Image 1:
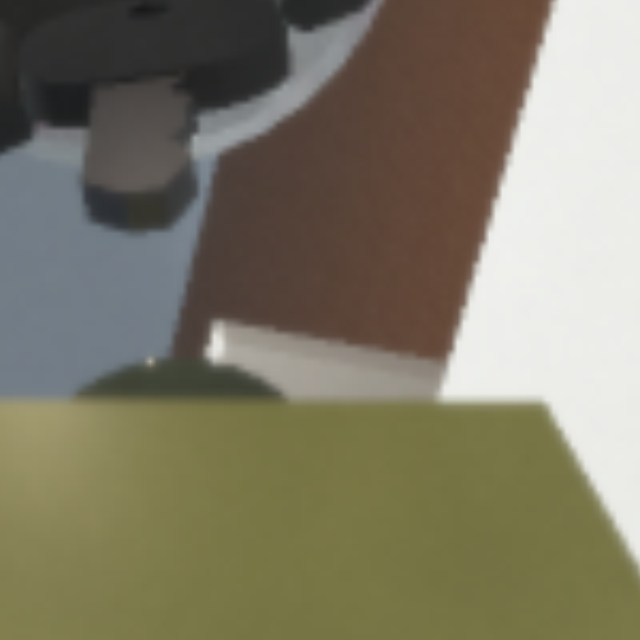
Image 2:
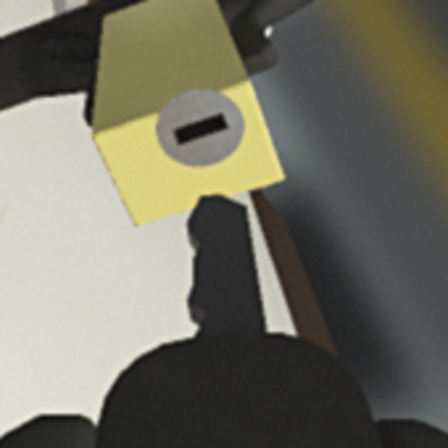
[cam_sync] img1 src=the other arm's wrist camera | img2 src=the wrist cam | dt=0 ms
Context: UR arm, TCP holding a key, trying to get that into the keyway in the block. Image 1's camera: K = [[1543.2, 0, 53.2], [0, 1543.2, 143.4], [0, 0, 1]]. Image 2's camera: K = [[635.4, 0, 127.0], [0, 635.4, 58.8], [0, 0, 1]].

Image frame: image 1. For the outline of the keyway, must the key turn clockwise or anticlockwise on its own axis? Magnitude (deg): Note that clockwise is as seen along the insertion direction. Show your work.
Across its tip, its midline runs from (127, 213) to (166, 208)
Matched to the keyway, that would run from (127, 210) to (167, 211)
So it's rolled about 10° clockwise
=> Anticlockwise, 10°

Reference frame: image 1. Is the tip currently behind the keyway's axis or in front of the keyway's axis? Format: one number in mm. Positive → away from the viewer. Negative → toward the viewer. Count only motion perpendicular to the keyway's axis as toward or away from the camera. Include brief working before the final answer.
Image 1: tip at (147, 211), keyway at (176, 490)
Image 2: tip at (212, 203), keyway at (200, 129)
Let g be the gap along the axis, d the offset away from image 1's camera, and s the offset to the right in image 1
s ≈ 0.5 mm
In image 1 it looks 16.7 mm out along the axis: 0.56 g - 0.83 d = 16.7
In image 2 it looks 9.0 mm out along the axis: 0.5 g + 0.87 d + 0.01 s = 9.0
Solving: g = 24.4 mm, d = -3.7 mm
=> -3.7

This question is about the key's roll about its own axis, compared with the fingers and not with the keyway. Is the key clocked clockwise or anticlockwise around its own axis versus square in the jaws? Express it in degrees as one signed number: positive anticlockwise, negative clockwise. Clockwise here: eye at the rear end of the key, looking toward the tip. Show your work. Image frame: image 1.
Across its tip, its midline runs from (127, 213) to (166, 208)
Square in the fingers, that would run from (128, 217) to (165, 204)
So it's rolled about 13° anticlockwise
=> 13

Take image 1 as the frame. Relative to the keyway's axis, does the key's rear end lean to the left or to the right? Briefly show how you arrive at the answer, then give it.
Tip at (147, 211)
30 mm back along its center line: (152, 60)
If it were straight, that would be at (125, 58)
The difference has a component of 26.8 px to the right
At about 12.68 px/mm, that's 26.8 / 12.68 = 2.1 mm
Its rear end leans asin(2.1 / 30) = 4° that way, so its tip points to the left
=> Right

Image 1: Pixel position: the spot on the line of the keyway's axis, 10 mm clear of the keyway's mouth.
(162, 382)

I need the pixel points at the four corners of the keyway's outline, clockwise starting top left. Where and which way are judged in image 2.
(171, 129), (222, 112), (228, 128), (178, 145)

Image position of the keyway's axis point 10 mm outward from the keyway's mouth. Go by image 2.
(207, 163)

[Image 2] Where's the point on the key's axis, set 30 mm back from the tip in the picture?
(233, 442)

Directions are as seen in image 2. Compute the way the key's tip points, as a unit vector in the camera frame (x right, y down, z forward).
[0.07, -0.42, 0.91]

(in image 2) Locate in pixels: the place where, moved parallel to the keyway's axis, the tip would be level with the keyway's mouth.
(193, 110)

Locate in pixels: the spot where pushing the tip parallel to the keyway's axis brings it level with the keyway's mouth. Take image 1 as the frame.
(176, 423)
